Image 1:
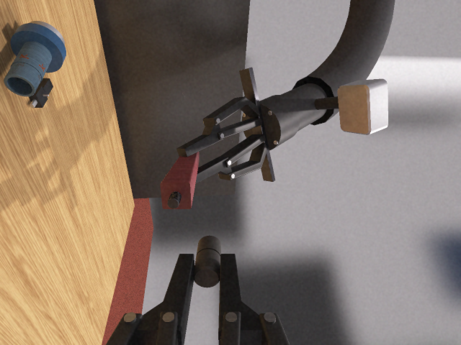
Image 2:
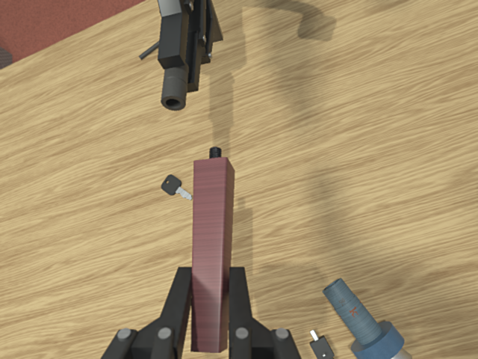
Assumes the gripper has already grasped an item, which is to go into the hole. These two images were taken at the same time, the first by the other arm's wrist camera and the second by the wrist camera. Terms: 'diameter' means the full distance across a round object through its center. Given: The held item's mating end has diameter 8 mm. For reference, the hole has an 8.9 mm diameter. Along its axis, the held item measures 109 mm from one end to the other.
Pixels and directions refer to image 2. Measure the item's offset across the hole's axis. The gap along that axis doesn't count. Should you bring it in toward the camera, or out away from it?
In toward the camera

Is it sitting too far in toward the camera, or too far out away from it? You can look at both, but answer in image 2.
Too far out away from it

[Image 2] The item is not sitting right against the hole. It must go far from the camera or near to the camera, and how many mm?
Near to the camera, by 15.7 mm.

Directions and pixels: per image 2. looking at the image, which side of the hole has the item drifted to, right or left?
right
